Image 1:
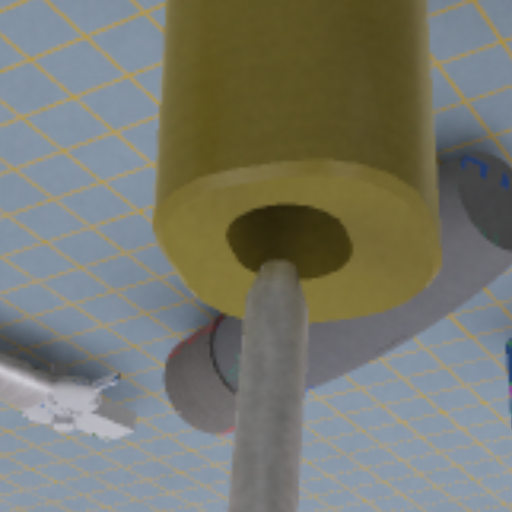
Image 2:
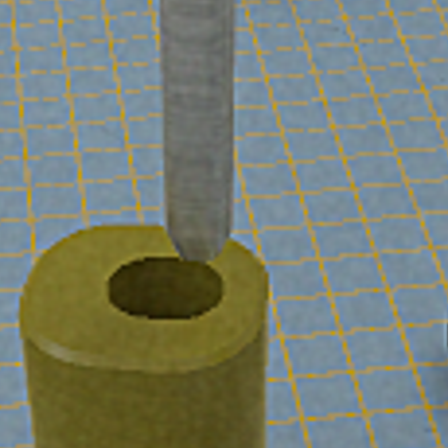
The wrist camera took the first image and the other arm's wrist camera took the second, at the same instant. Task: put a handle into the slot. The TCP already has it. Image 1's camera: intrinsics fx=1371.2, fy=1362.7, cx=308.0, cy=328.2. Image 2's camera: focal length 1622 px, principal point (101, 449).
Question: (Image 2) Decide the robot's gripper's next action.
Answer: Tilt the handle's rear end 3 degrees closer to the camera, pivoting on its leading end. Roll it 6 degrees counterclockwise, as seen from its rear end. Shift the handle 4.3 mm left. Then push it straight in.
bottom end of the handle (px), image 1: (280, 272)
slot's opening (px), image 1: (290, 243)
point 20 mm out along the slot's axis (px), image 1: (289, 416)
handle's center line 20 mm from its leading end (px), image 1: (267, 457)
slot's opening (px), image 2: (165, 287)
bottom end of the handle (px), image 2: (198, 253)
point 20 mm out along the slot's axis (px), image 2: (160, 157)
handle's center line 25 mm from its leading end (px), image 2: (197, 74)
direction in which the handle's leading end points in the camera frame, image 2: [0.04, 0.75, 0.66]
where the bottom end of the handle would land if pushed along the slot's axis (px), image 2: (199, 291)
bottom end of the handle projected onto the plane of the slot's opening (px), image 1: (280, 221)

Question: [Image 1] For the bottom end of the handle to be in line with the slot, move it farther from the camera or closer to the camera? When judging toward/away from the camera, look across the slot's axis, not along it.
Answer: farther

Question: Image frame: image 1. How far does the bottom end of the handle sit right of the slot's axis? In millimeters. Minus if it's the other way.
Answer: -1.0
